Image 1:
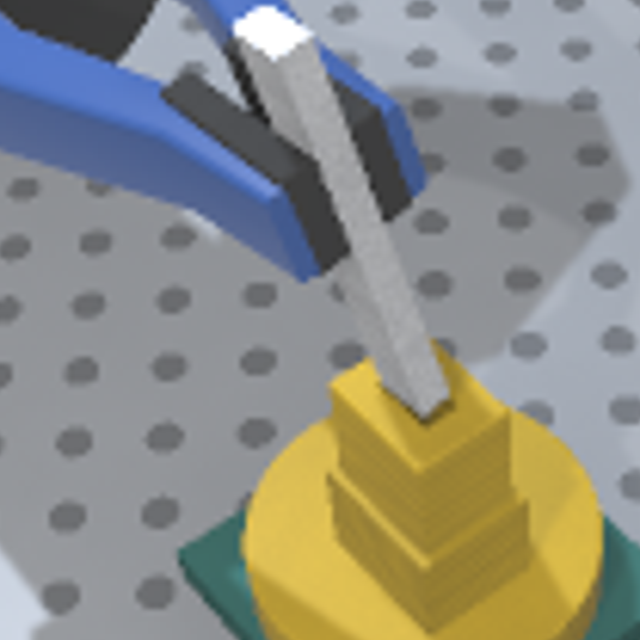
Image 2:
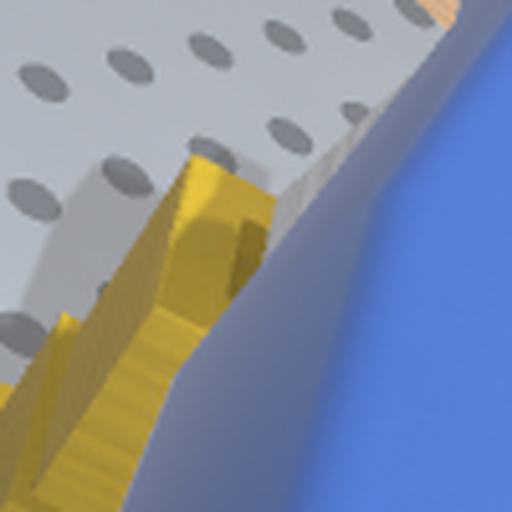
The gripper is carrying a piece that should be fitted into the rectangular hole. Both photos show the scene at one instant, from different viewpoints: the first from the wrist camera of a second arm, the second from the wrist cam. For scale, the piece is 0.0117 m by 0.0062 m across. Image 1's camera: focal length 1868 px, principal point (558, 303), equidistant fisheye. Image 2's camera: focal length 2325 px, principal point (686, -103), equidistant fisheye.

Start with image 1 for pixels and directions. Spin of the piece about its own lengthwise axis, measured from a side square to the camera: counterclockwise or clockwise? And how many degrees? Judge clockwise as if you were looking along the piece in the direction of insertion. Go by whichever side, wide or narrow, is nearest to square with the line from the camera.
Can't tell exactly from this view: somewhere between 17 degrees counterclockwise and 46 degrees counterclockwise. I'd look again from closer, or from another side.
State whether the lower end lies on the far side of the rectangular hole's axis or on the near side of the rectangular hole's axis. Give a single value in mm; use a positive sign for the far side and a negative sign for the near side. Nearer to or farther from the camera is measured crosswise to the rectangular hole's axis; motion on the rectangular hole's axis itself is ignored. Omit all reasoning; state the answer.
-0.7
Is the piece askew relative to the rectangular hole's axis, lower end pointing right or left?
right
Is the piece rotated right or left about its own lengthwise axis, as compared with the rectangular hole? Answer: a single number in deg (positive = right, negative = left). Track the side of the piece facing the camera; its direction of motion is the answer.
+2
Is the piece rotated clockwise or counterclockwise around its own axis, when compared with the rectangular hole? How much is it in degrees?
counterclockwise, 2 degrees
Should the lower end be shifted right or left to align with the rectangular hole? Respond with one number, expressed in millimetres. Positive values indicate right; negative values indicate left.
+0.4
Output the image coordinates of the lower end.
(415, 388)
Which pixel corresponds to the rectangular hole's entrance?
(418, 395)
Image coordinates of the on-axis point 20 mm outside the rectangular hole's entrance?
(413, 319)
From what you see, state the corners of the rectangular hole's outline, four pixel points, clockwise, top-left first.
(377, 384), (413, 362), (460, 406), (424, 429)
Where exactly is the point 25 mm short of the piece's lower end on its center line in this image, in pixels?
(377, 294)
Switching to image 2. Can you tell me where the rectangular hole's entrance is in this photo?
(272, 275)
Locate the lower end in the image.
(294, 256)
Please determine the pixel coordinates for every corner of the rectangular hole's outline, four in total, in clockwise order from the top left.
(243, 216), (315, 254), (303, 337), (226, 298)
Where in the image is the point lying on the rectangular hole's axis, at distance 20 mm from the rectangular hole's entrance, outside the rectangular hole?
(381, 119)
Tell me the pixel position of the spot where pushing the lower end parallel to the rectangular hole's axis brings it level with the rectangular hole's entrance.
(279, 277)
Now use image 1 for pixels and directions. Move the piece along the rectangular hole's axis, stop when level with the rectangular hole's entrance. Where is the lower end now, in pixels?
(416, 398)
